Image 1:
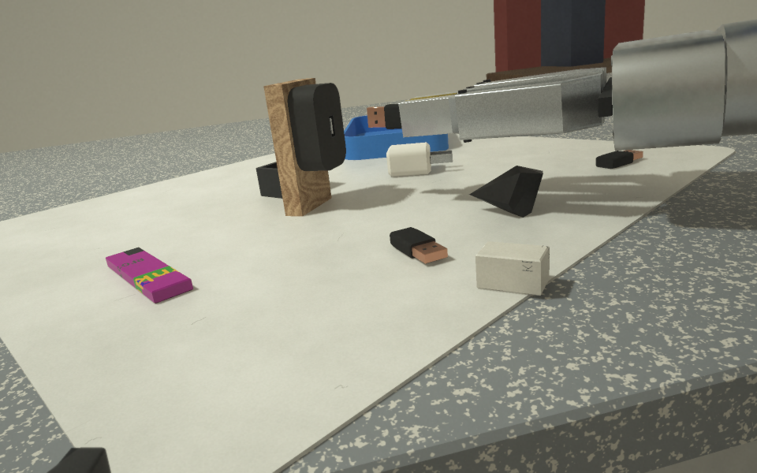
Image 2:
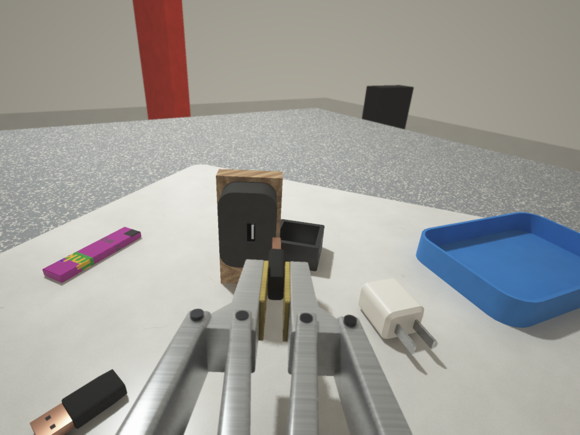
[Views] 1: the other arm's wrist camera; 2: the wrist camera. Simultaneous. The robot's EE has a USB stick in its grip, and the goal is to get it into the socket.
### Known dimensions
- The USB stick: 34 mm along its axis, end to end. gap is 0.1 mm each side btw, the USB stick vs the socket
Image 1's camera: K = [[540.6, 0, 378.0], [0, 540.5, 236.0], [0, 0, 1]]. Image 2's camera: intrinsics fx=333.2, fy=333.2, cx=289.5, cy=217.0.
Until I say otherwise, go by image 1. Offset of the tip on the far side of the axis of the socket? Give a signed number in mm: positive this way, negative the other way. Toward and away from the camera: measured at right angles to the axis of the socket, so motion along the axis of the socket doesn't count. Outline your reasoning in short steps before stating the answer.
Image 1: tip at [368, 117], socket at [332, 126]
Image 2: tip at [275, 246], socket at [251, 232]
Let g be the gap along the axis, d the offset away from image 1's camera, and s the offset downward in image 1
s ≈ -4.3 mm
In image 1 it looks 22.8 mm out along the axis: 0.88 g + 0.47 d = 22.8
In image 2 it looks 14.1 mm across the axis (right is positive): 1.0 d - 0.04 s = 14.1
Solving: g = 18.5 mm, d = 13.9 mm
So: 13.9
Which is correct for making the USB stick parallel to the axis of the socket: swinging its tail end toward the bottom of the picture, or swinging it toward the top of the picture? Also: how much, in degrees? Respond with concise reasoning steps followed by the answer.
Tip at [368, 117]
10 mm back along its center line: [383, 116]
If it were straight, that would be at [383, 116]
The difference has a component of 0.4 px toward the bottom of the picture
At about 1.68 px/mm, that's 0.4 / 1.68 = 0.2 mm
Its tail end leans asin(0.2 / 10) = 1° that way, so its tip points toward the top of the picture
So: up, 1°
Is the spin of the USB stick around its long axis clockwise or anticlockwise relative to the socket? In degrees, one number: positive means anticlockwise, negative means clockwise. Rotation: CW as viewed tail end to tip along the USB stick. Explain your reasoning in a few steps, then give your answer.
Across its tip, its midline runs from [368, 107] to [369, 127]
Matched to the socket, that would run from [368, 107] to [369, 127]
So it's rolled about 0°
So: 0
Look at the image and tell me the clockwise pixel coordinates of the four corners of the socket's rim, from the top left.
[329, 116], [332, 115], [335, 135], [331, 137]
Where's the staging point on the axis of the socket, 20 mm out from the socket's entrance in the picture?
[362, 124]
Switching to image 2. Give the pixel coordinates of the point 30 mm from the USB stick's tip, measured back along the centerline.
[276, 283]
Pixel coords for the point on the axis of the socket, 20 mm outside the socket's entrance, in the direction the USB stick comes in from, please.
[248, 251]
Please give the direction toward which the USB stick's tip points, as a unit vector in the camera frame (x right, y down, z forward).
[-0.04, -0.48, 0.88]
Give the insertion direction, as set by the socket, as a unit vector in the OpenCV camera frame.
[-0.04, -0.46, 0.89]
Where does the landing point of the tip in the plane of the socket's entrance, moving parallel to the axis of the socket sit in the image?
[275, 229]
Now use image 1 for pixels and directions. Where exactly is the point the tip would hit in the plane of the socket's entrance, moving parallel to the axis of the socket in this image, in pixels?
[342, 118]
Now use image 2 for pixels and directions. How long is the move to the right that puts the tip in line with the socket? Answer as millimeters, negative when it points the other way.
-14.4
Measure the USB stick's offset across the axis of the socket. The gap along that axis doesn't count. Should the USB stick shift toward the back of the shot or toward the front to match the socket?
Toward the back
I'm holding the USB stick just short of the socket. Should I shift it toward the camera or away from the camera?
I should shift it away from the camera.
